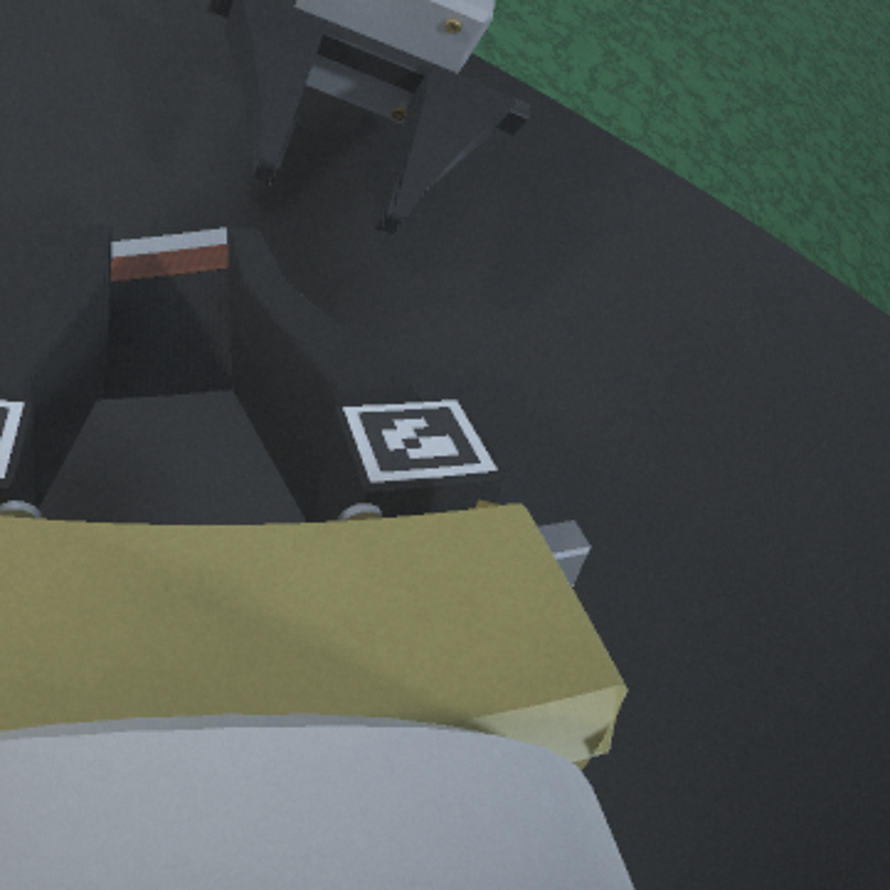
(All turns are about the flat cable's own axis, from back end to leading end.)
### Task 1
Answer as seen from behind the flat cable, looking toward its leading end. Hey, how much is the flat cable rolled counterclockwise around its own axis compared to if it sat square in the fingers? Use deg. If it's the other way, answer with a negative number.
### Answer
+15.1

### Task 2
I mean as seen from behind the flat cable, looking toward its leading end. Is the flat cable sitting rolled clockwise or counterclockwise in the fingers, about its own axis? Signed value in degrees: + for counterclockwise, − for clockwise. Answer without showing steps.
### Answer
+15.1

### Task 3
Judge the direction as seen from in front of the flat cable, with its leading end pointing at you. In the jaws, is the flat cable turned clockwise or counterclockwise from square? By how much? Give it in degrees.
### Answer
clockwise, 15.1 degrees
